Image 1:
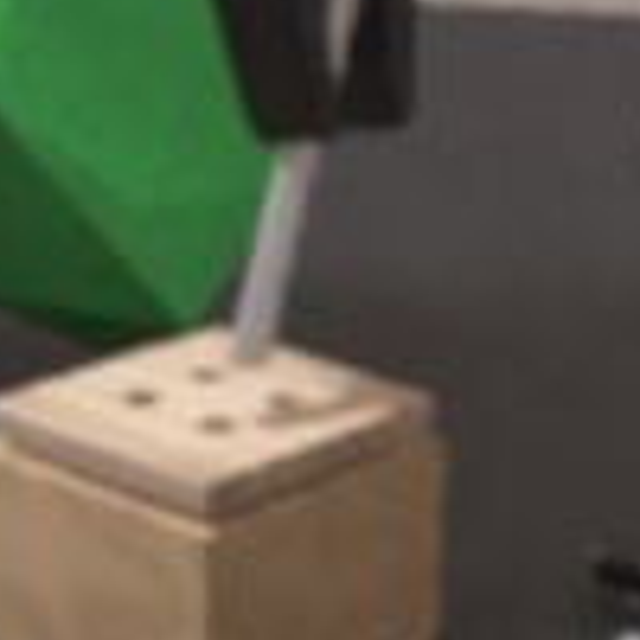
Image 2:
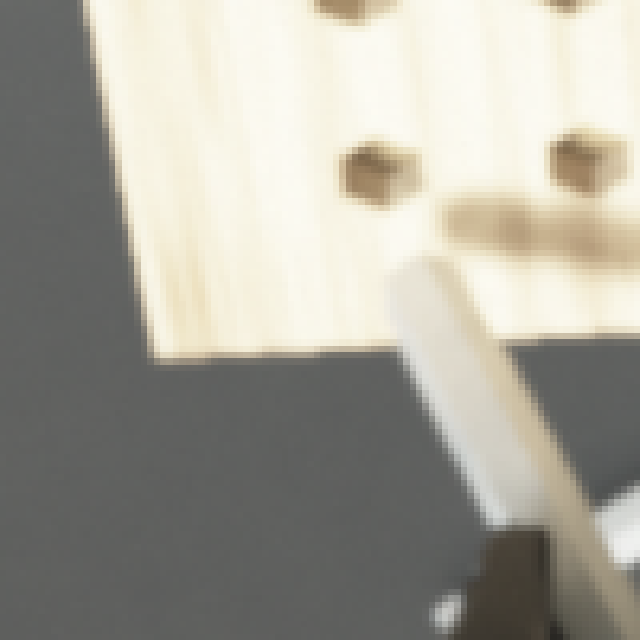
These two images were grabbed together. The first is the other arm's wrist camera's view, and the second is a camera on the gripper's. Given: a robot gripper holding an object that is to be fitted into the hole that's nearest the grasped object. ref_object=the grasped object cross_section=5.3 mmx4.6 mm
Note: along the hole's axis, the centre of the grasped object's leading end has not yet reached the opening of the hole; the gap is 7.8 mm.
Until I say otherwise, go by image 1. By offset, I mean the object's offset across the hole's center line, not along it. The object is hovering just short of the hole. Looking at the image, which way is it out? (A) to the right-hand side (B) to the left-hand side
A
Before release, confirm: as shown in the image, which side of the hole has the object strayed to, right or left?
Right
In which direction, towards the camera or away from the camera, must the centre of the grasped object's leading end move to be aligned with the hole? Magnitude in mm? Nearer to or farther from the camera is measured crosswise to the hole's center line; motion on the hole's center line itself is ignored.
0.0 mm
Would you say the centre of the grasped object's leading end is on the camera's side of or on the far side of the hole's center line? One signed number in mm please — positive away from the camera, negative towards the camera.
0.0
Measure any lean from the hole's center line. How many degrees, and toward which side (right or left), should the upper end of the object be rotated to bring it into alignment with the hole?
14° to the left
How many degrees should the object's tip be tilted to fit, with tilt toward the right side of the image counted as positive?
14°
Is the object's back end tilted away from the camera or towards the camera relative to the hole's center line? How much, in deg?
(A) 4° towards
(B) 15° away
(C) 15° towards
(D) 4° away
B
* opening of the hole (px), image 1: (217, 424)
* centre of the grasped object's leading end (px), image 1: (244, 368)
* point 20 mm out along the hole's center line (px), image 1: (218, 276)
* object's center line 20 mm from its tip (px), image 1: (284, 217)
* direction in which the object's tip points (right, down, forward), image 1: [-0.27, 0.95, 0.17]
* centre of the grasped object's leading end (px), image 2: (417, 282)
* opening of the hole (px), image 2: (381, 176)
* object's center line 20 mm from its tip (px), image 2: (523, 484)
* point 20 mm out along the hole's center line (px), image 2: (359, 382)
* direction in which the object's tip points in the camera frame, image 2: [-0.35, -0.50, 0.80]
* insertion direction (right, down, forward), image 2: [0.00, -0.55, 0.84]
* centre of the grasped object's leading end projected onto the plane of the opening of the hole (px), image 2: (424, 206)
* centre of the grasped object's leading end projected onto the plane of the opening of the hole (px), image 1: (244, 424)
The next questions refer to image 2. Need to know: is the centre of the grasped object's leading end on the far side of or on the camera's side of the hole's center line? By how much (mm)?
2.0 mm to the far side
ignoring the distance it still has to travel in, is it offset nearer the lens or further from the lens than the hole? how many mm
further from the lens, 2.0 mm
